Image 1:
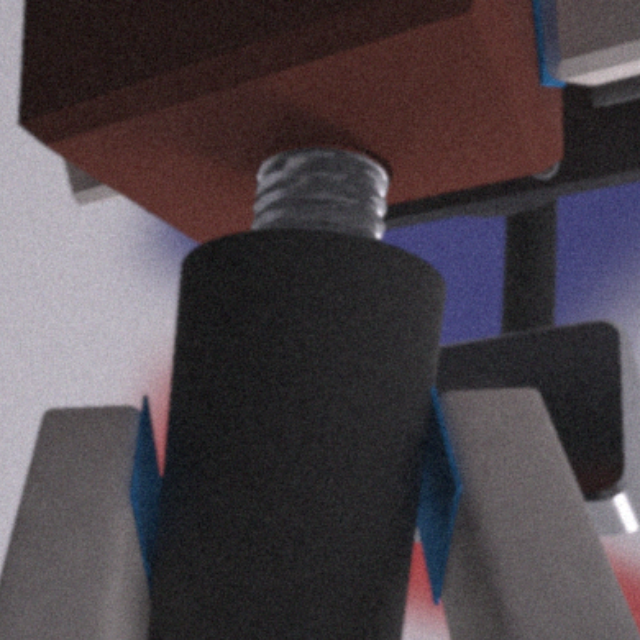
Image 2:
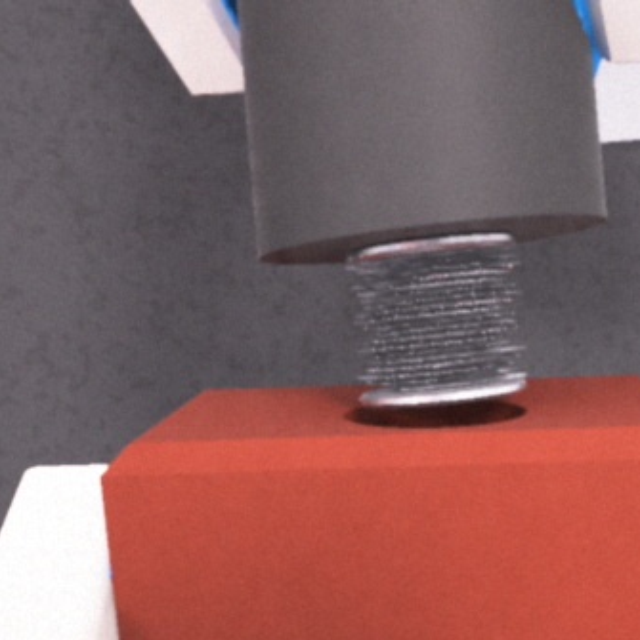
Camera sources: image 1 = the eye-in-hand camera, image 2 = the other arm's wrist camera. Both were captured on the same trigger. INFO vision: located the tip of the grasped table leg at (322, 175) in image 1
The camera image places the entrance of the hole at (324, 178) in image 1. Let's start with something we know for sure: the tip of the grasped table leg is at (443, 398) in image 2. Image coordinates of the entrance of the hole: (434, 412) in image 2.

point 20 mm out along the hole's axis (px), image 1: (323, 336)
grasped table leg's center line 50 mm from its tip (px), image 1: (278, 593)
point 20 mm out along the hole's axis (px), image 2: (430, 178)
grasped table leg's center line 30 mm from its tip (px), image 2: (413, 51)
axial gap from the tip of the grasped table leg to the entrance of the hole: 0.9 mm
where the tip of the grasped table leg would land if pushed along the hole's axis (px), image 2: (443, 408)
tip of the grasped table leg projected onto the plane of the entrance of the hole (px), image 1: (323, 168)
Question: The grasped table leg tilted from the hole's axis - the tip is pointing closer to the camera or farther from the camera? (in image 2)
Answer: closer
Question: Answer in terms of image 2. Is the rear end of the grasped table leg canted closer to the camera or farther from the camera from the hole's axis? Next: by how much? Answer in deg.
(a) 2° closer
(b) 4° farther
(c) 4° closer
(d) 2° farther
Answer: b
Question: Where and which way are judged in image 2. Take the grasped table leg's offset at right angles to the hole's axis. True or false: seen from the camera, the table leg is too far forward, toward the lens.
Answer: False
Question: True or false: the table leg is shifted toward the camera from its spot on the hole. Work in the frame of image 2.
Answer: False
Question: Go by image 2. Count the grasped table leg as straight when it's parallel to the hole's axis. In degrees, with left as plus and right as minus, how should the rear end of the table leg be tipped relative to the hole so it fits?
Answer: -4°
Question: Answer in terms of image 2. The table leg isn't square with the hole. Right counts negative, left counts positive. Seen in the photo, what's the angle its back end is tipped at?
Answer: 4°
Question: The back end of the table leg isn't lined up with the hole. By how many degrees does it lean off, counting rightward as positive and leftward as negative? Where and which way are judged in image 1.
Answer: -5°
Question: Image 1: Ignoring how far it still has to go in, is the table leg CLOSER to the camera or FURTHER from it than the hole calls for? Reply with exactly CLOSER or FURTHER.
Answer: CLOSER
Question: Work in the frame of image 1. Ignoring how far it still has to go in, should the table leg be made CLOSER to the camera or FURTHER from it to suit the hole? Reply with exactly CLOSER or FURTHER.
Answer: FURTHER
